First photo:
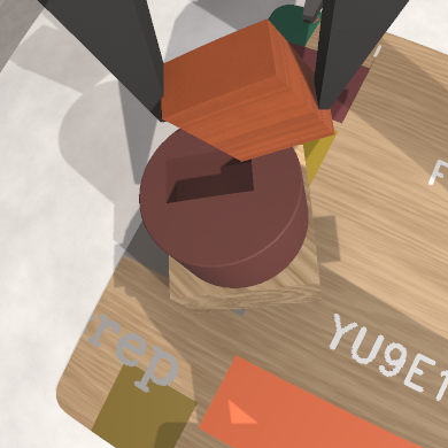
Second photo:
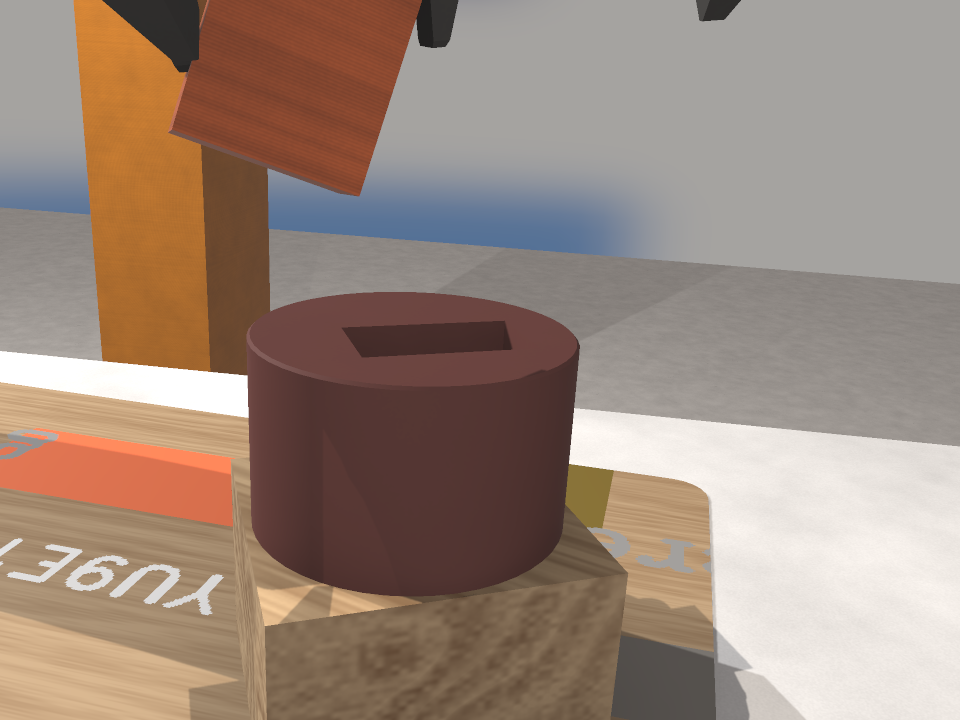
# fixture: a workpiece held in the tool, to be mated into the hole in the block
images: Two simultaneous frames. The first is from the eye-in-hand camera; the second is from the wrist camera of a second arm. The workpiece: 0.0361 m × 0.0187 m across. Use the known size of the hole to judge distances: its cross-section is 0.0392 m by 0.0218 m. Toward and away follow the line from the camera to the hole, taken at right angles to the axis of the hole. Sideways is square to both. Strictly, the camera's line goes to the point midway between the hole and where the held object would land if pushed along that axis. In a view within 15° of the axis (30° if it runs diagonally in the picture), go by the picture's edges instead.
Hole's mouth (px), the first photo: x=208, y=174
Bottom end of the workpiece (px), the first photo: x=283, y=124
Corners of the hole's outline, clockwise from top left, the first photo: x=165, y=159, x=250, y=146, x=253, y=190, x=166, y=203
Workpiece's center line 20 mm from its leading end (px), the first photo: x=257, y=103
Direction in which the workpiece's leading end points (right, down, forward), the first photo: [0.46, 0.06, 0.89]
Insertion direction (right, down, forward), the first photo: [0.16, 0.22, 0.96]
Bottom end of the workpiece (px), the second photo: x=262, y=164
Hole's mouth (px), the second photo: x=439, y=337
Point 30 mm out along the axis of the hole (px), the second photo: x=445, y=200
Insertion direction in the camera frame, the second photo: [-0.05, 0.95, 0.32]
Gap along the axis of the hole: 36 mm
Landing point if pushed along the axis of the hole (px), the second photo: x=266, y=341
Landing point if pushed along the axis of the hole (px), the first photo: x=292, y=168

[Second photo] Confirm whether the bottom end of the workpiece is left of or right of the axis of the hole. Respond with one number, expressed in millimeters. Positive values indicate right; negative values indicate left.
-37

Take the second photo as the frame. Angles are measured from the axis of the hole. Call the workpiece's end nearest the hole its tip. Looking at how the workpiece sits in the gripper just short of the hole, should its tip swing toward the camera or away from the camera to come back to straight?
Its tip should swing 11° away from the camera.

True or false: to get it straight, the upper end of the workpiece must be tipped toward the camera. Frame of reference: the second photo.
True

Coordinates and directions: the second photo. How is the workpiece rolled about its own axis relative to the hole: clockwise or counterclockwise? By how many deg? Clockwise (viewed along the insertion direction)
0°

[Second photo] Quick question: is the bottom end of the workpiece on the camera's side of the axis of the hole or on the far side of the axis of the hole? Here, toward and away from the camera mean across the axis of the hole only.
Camera's side

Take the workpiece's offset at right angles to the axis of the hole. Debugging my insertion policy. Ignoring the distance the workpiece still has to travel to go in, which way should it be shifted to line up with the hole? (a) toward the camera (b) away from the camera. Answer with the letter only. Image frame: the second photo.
b

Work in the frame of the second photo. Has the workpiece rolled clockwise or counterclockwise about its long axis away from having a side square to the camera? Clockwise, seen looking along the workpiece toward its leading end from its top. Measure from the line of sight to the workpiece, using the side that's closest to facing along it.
Counterclockwise

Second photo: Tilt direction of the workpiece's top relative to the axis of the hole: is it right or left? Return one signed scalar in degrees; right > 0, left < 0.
17

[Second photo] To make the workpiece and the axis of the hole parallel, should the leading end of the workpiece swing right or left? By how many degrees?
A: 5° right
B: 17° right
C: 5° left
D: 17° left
B
